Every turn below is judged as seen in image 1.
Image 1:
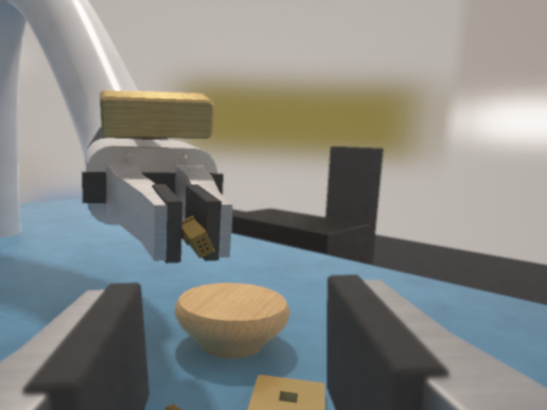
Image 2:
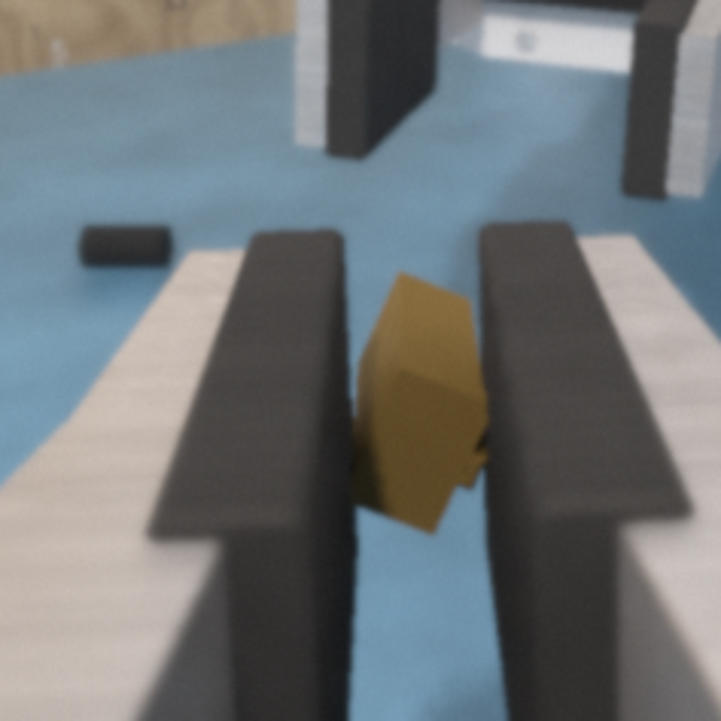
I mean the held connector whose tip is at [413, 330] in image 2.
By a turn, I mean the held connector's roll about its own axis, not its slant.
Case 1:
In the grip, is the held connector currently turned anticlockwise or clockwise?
anticlockwise
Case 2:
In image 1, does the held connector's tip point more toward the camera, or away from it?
toward
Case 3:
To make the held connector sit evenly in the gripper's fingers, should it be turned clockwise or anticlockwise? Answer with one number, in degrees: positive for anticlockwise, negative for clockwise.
-25
